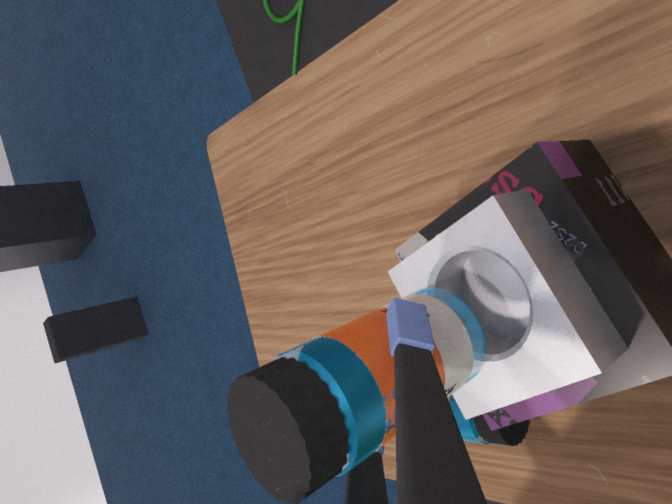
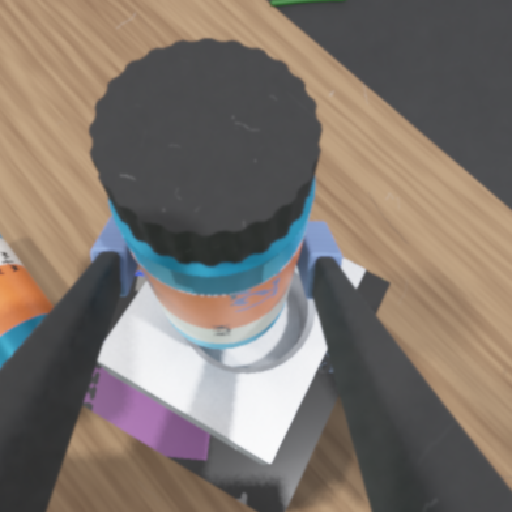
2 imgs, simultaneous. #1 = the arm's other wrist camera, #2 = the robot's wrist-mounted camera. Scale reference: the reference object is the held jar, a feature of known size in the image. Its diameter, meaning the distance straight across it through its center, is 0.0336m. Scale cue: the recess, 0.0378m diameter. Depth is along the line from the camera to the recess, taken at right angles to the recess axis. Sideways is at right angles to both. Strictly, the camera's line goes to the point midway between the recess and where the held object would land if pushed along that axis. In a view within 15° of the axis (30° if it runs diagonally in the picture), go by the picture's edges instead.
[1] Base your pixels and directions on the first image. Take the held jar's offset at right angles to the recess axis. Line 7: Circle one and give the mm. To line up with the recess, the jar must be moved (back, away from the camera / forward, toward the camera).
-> Forward, toward the camera, 5.3 mm

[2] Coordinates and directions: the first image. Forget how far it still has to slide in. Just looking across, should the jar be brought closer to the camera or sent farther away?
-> closer

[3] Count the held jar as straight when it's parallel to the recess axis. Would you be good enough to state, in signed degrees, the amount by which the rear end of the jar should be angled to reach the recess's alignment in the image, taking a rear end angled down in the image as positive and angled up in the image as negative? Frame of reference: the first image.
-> -3°

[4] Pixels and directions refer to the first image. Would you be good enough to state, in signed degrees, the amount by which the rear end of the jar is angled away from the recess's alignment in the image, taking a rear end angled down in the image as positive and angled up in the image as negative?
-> +3°
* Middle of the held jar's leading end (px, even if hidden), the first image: (443, 334)
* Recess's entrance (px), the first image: (475, 304)
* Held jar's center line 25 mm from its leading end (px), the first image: (396, 361)
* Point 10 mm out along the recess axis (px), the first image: (459, 311)
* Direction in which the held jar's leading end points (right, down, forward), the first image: [0.70, -0.22, 0.67]
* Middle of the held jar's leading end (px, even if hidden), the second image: (224, 287)
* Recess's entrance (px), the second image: (246, 302)
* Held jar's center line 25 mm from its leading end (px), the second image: (220, 254)
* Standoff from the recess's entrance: 16.9 mm
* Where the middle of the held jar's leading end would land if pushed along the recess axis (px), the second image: (223, 305)
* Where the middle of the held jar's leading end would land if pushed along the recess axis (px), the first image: (470, 321)
